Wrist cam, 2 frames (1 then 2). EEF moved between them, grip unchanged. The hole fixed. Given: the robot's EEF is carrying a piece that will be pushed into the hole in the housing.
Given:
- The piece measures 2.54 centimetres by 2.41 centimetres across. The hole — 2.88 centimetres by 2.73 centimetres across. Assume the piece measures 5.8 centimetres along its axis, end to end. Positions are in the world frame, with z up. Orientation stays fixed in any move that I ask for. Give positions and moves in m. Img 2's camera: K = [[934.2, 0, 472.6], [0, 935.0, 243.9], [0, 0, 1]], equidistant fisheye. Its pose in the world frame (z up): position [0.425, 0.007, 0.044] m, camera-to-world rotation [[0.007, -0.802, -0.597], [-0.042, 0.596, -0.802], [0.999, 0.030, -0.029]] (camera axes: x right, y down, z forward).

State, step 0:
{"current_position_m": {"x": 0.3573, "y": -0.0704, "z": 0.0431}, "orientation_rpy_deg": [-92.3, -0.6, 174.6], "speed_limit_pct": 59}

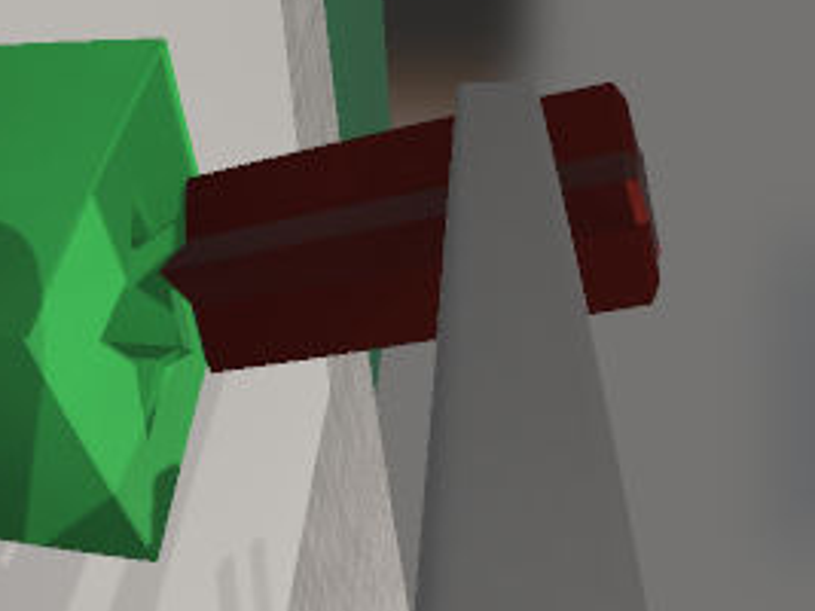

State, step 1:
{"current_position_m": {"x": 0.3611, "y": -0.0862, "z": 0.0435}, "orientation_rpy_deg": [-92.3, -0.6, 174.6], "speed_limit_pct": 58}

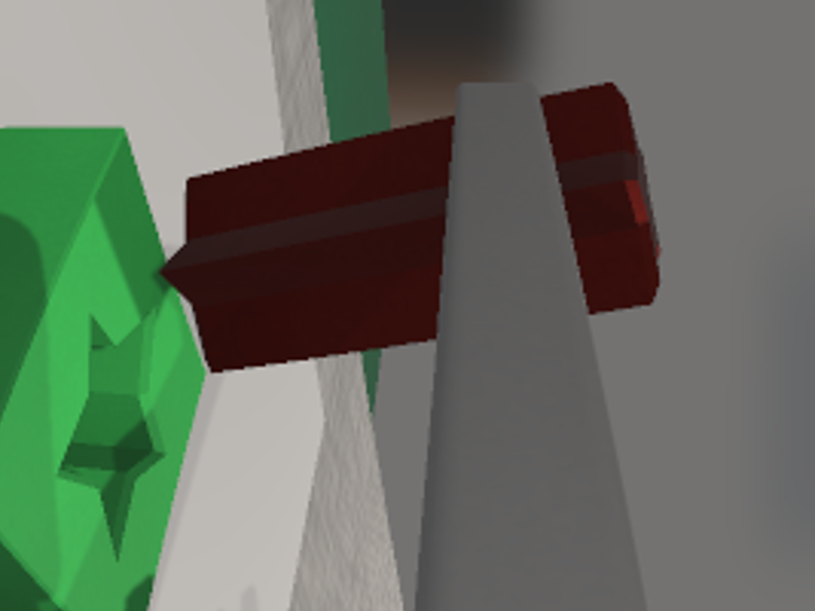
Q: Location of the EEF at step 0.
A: {"x": 0.3573, "y": -0.0704, "z": 0.0431}
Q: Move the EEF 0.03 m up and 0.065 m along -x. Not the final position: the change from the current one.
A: {"x": -0.0650, "y": 0.0000, "z": 0.0300}
